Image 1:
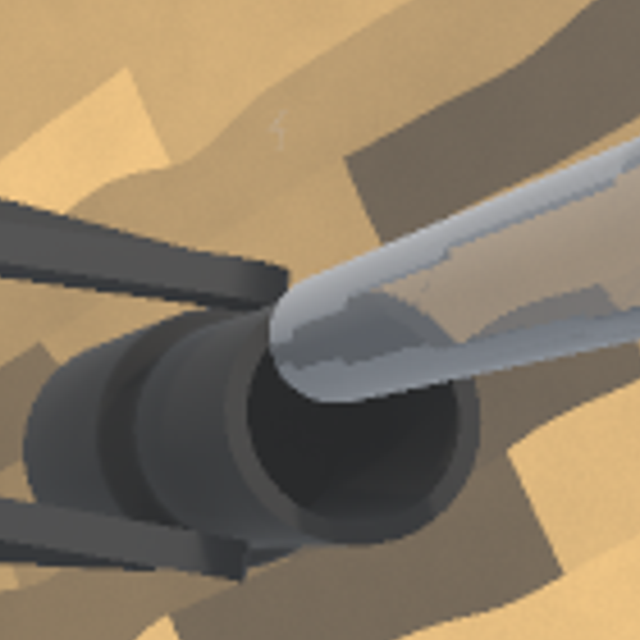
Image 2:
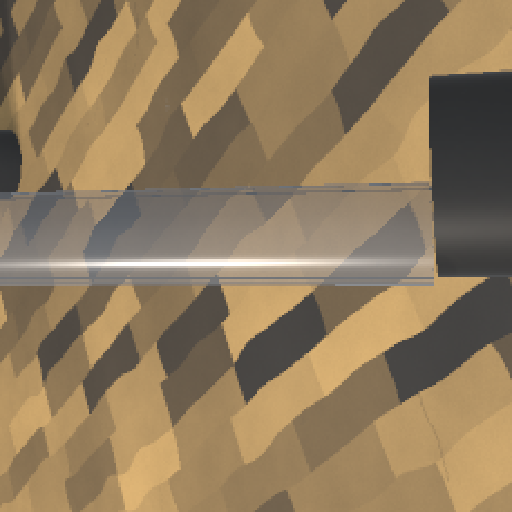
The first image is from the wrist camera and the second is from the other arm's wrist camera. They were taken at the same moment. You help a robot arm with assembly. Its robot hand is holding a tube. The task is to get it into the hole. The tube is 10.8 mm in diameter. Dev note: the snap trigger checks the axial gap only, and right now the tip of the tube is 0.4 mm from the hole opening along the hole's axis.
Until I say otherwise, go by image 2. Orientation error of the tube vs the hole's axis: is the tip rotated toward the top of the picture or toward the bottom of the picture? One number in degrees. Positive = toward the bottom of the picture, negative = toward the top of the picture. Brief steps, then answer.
Tip at (432, 233)
30 mm back along its center line: (150, 237)
If it were straight, that would be at (153, 239)
The difference has a component of 2.4 px toward the top of the picture
At about 8.89 px/mm, that's 2.4 / 8.89 = 0.3 mm
Its back end leans asin(0.3 / 30) = 1° that way, so its tip points toward the bottom of the picture
So: 1

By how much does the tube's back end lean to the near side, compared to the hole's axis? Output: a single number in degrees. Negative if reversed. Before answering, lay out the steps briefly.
Tip at (432, 233)
30 mm back along its center line: (150, 237)
If it were straight, that would be at (153, 239)
The difference has a component of 3.3 px to the near side
At about 2.36 px/mm, that's 3.3 / 2.36 = 1.4 mm
Its back end leans asin(1.4 / 30) = 3° that way, so its tip points to the far side
So: 3

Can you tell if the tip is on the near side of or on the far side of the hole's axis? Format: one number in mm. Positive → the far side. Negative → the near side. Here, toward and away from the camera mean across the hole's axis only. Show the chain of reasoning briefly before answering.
Image 2: tip at (432, 233), hole at (434, 176)
Image 1: tip at (333, 338), hole at (353, 415)
Let g be the gap along the axis, d the offset away from image 2's camera, and s the offset downward in image 2
s ≈ 6.0 mm
In image 2 it looks 0.5 mm out along the axis: 1.0 g - 0.03 d = 0.5
In image 1 it looks -0.2 mm out along the axis: 0.32 g + 0.9 d + 0.3 s = -0.2
Solving: g = 0.4 mm, d = -2.4 mm
So: -2.4

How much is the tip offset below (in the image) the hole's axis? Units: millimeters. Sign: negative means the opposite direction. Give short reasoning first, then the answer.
Tip at (432, 233), hole at (434, 176)
Gap along the axis ≈ 0.4 mm
Pushed straight in, it lands at (436, 233)
Its miss has a component of 57.5 px toward the bottom of the picture
Scale that way ≈ 9.53 px/mm
Offset = 57.5 / 9.53 = 6.0 mm
So: 6.0
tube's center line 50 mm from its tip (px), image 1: (553, 268)
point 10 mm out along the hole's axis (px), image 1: (394, 407)
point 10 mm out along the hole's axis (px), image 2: (338, 179)
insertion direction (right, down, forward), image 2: [0.93, -0.04, -0.35]
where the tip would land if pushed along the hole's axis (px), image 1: (332, 338)
